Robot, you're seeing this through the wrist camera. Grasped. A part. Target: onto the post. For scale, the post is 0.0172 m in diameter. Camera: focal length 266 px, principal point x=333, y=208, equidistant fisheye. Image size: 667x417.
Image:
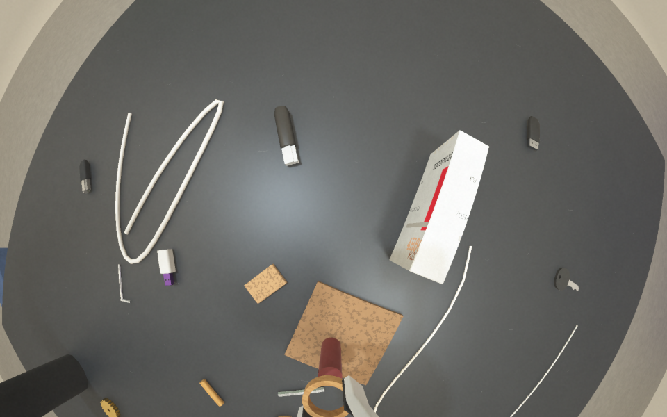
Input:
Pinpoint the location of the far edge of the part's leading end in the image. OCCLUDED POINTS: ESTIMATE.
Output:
x=327, y=414

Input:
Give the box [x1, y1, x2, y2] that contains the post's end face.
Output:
[317, 366, 342, 386]

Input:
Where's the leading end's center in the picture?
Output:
x=328, y=395

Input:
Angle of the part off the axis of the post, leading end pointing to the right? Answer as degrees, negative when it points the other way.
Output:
2

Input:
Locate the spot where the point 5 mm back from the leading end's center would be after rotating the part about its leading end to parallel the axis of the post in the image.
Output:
x=328, y=400

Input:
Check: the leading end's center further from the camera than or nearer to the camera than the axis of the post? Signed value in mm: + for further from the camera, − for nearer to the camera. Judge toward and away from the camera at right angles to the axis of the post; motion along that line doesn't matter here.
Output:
0

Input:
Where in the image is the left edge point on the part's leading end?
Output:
x=303, y=393

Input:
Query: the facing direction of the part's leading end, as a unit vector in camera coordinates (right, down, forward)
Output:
[0.03, 0.17, 0.98]

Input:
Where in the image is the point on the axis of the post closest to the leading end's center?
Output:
x=329, y=395

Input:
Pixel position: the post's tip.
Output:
x=329, y=376

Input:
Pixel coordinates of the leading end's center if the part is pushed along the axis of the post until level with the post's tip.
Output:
x=329, y=376

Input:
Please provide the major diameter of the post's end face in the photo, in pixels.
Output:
25 px

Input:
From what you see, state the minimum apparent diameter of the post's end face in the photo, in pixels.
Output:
19 px

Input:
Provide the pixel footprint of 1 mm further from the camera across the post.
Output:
1.1

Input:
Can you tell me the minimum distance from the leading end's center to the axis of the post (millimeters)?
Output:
0 mm
